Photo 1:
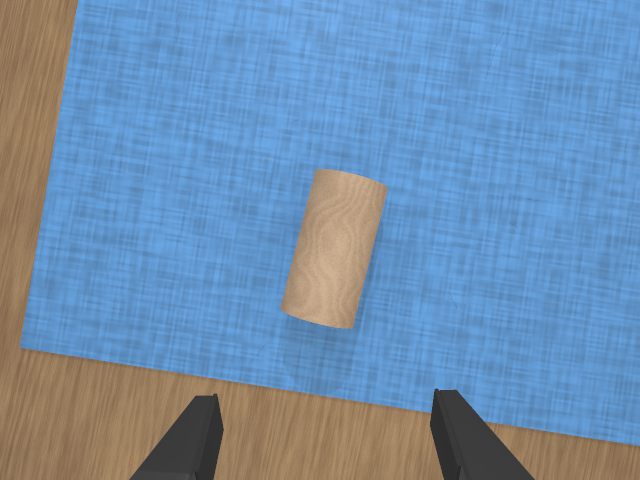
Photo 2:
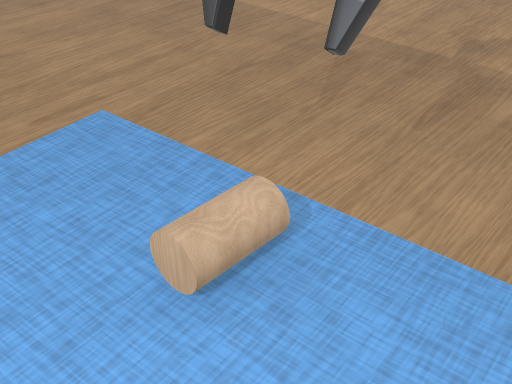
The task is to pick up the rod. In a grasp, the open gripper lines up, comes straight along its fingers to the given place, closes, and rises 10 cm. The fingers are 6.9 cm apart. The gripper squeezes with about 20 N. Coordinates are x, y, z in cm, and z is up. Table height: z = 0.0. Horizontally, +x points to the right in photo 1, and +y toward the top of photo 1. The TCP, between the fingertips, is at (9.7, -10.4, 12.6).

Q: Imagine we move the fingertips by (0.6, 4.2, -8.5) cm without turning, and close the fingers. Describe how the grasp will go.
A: It slips out of the fingers as they lift.
